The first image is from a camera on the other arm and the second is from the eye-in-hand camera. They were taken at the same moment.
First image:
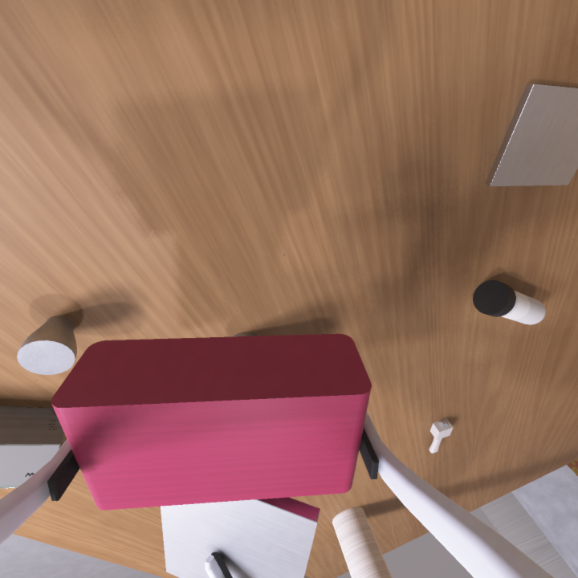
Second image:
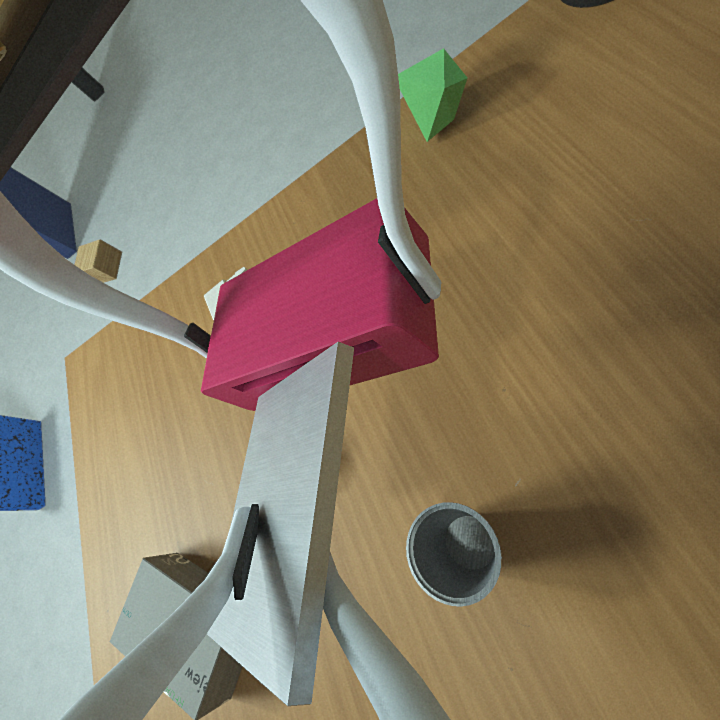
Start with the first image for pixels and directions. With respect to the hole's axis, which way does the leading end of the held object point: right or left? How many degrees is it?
Right, 5°
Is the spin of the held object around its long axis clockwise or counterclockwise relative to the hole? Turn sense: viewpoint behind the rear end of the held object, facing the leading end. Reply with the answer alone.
Counterclockwise
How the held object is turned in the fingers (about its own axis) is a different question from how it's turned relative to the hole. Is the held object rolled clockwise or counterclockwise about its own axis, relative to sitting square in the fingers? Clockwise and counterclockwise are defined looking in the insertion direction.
Clockwise
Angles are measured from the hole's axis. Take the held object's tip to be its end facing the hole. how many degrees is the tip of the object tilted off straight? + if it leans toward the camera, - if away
-2°
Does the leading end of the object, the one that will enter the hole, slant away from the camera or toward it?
away
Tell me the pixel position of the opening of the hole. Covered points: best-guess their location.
[235, 480]
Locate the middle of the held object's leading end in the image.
[235, 484]
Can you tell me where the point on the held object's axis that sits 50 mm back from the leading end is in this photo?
[230, 562]
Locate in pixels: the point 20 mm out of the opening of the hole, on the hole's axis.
[238, 512]
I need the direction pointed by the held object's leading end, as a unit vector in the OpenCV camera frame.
[0.11, -0.90, -0.43]
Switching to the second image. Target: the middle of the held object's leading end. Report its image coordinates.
[298, 376]
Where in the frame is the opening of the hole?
[298, 369]
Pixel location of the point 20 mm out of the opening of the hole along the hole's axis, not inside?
[294, 430]
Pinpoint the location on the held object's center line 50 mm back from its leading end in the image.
[267, 549]
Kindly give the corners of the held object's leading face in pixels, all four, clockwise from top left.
[258, 396], [338, 340], [354, 346], [270, 400]
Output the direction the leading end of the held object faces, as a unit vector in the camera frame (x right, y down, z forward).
[0.10, -0.90, 0.42]
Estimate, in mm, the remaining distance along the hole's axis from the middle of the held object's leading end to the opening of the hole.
2.3 mm
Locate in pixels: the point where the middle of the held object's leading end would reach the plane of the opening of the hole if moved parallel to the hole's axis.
[298, 369]
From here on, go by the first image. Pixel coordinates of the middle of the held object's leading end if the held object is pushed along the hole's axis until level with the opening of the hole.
[235, 480]
